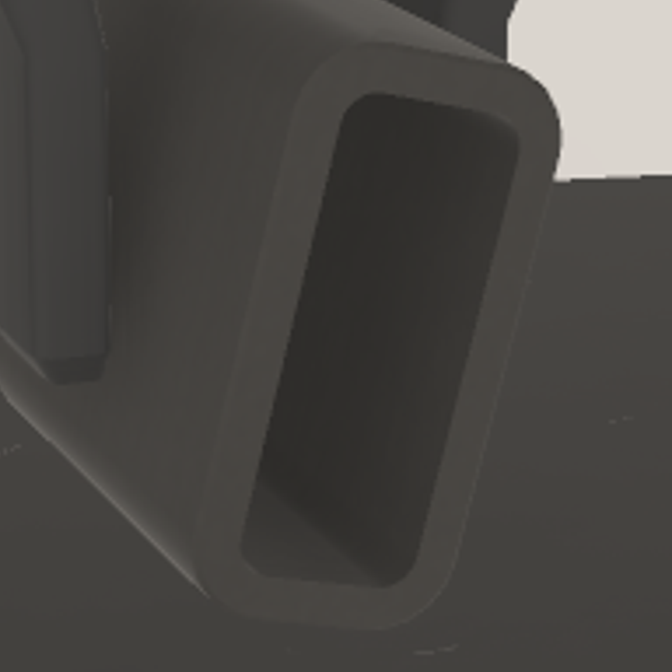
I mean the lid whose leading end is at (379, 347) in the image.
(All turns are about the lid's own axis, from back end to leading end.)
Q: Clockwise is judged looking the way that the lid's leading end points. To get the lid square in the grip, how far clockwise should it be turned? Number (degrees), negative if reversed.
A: +14
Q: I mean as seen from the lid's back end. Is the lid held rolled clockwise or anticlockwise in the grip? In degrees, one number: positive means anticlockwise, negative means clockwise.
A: +14
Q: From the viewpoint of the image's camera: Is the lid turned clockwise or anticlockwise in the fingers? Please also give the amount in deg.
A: Clockwise, 14 degrees
